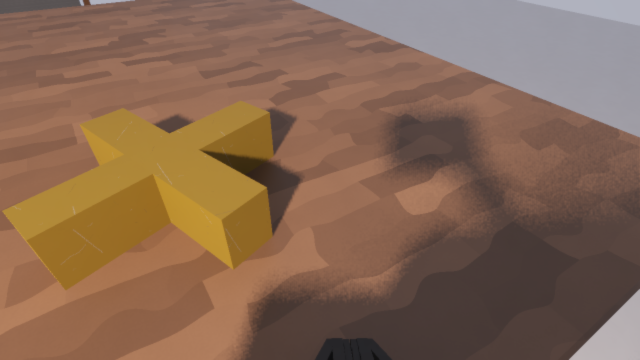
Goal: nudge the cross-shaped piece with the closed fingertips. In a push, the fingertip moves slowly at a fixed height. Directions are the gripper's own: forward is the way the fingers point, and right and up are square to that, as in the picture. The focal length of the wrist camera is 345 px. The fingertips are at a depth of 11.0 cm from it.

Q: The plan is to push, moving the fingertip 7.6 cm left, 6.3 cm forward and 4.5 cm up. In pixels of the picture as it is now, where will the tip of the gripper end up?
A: [185, 190]

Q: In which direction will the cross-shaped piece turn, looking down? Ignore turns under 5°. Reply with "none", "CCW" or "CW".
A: none
